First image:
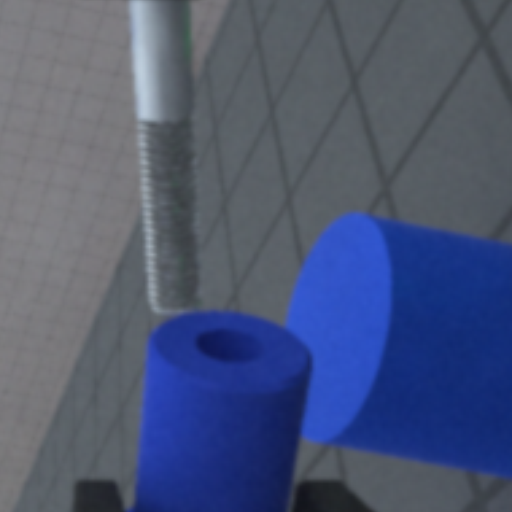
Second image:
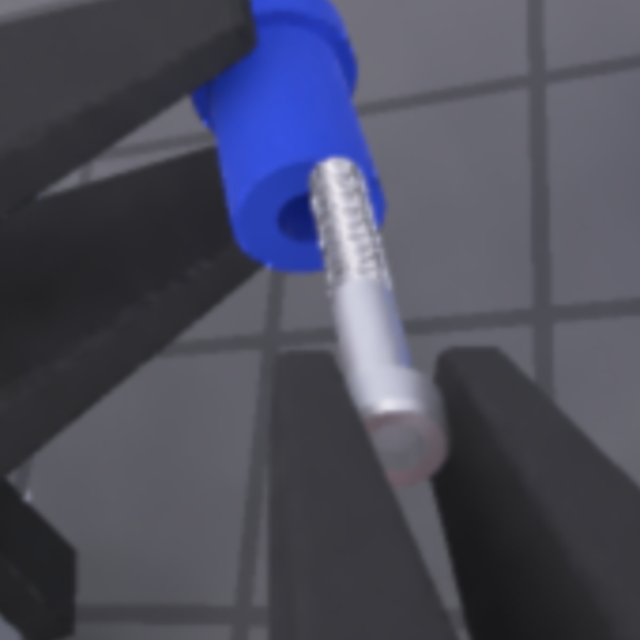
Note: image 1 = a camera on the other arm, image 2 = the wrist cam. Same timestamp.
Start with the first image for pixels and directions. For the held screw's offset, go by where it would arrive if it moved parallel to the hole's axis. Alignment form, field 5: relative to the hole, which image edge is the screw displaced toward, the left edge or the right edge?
Left edge

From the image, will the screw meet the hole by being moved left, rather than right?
No

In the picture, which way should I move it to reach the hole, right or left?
right

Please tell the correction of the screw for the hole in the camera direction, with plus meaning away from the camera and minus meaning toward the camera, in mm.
-3 mm

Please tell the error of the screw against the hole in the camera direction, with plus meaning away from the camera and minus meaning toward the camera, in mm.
+3 mm

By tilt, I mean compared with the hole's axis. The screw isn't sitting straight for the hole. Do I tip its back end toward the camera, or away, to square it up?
Away

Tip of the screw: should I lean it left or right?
Left.

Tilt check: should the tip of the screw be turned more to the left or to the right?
left
